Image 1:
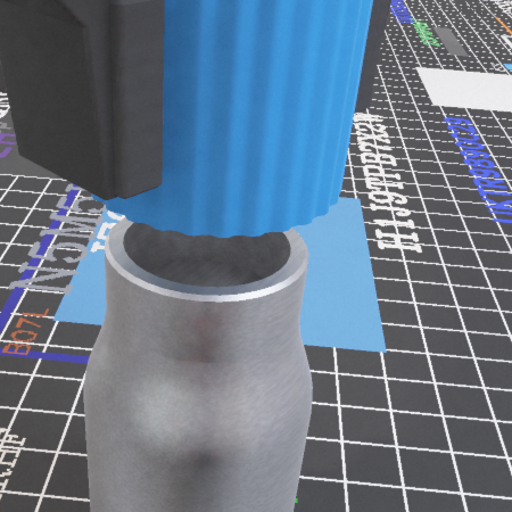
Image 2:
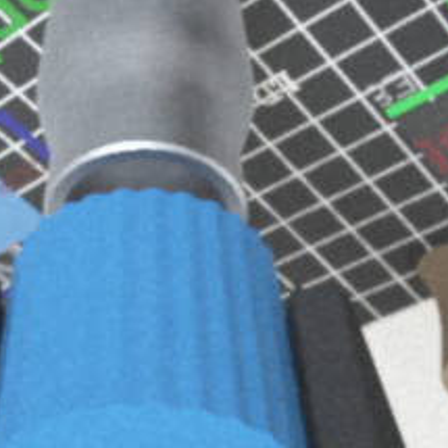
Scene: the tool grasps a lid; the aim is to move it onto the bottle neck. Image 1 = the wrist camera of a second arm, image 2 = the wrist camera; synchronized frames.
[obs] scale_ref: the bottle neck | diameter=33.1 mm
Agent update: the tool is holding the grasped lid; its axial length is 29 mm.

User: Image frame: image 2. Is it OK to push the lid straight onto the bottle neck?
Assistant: Yes. It's lined up and straight, so push it straight on.
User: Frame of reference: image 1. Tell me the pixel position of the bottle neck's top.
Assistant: [207, 242]
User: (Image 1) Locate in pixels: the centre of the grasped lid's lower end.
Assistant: [212, 175]
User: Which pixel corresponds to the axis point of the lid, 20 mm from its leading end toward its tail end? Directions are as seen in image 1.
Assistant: [220, 38]
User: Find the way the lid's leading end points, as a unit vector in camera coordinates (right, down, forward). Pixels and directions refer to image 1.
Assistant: [-0.05, 0.80, 0.59]
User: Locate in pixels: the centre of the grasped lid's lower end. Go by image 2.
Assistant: [143, 281]
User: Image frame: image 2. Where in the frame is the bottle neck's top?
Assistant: [144, 220]
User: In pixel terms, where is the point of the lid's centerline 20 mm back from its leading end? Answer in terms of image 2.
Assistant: [144, 418]
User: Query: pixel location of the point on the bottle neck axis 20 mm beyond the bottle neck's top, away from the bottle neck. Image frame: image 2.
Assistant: [145, 335]
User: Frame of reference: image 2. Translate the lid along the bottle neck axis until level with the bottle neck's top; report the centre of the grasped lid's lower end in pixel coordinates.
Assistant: [143, 220]
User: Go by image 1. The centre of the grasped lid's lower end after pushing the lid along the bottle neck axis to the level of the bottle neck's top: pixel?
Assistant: [208, 242]
